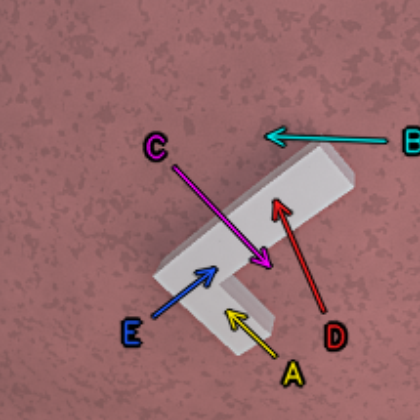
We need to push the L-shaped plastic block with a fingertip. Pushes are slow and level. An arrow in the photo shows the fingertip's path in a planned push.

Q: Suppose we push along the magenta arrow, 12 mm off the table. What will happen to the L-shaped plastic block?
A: It slides, and turns clockwise by about 25° (seen from above).
